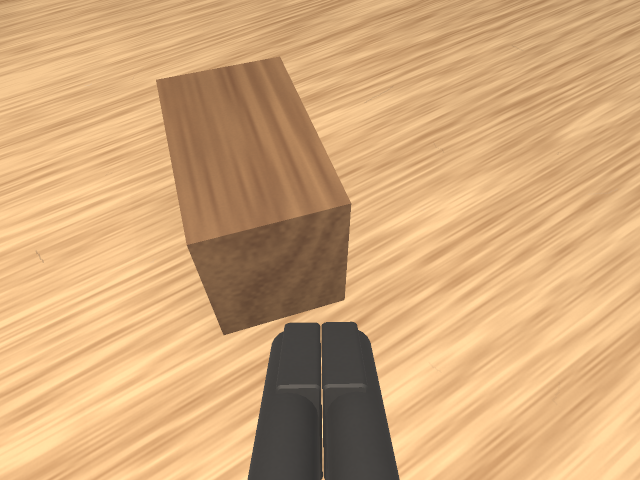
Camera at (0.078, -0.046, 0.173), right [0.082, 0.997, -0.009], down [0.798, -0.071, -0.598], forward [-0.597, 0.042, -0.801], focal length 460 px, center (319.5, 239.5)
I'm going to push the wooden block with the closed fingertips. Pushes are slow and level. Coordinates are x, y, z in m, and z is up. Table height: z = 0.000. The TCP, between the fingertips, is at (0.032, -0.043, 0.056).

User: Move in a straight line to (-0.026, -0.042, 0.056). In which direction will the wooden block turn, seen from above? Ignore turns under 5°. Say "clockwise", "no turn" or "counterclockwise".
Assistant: counterclockwise
